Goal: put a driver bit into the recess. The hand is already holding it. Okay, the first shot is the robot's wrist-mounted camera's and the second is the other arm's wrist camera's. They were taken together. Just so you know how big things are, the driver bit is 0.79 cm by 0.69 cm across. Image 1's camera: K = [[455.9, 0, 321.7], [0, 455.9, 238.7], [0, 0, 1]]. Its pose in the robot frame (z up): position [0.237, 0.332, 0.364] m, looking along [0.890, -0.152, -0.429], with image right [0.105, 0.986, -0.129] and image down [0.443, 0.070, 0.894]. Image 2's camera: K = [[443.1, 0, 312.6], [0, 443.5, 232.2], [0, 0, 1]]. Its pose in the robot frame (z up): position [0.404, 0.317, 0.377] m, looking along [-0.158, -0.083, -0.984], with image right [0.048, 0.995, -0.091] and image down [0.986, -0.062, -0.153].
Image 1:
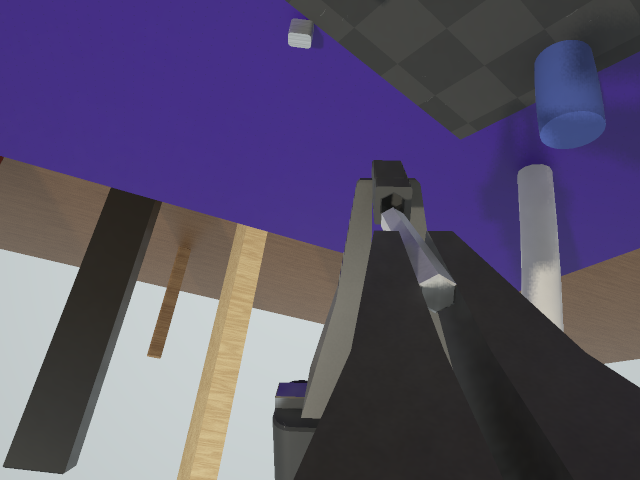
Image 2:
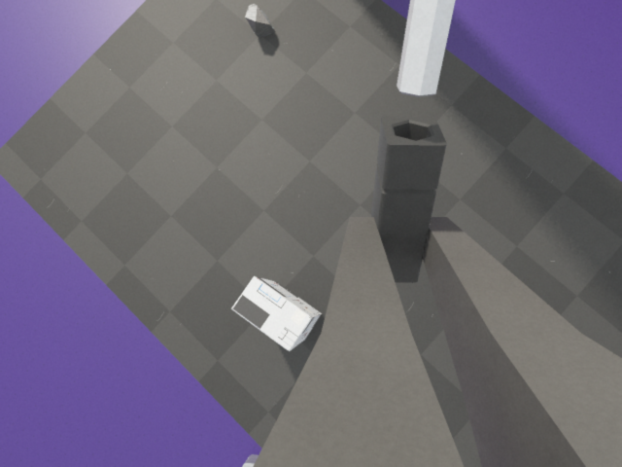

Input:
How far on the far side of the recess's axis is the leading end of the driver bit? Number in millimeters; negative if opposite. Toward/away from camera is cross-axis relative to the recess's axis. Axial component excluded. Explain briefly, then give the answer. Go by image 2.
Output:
Image 2: tip at (415, 92), recess at (412, 129)
Image 1: tip at (392, 219), recess at (393, 206)
Let g be the gap along the axis, d the offset away from image 2's camera, and s the offset to the right in image 2
s ≈ -0.5 mm
In image 2 it looks 7.1 mm out along the axis: 0.9 g + 0.44 d = 7.1
In image 1 it looks 4.0 mm out along the axis: 0.32 g - 0.83 d + 0.45 s = 4.0
Solving: g = 8.7 mm, d = -1.7 mm
Answer: -1.7

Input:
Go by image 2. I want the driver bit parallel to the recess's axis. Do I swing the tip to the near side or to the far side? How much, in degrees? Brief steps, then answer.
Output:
If it were straight, the driver bit would be seen about 68° from end-on
It's seen about 76° from end-on
Its back end leans 76 - 68 = 8° to the far side, so its tip points to the near side
Answer: 8 degrees to the far side
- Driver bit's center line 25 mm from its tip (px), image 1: (405, 241)
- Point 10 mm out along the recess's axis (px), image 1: (395, 216)
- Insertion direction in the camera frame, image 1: [0.07, -0.38, 0.92]
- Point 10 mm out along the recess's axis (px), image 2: (419, 82)
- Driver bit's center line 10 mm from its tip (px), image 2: (425, 36)
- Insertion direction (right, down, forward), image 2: [0.00, 0.77, 0.64]
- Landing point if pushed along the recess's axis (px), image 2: (409, 133)
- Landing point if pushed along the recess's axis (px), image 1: (390, 210)

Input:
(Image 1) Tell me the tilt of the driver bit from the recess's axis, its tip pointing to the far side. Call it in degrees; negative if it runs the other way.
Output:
6

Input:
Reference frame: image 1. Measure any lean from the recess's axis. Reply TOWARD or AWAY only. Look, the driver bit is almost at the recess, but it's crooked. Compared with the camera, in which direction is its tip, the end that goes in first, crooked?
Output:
AWAY
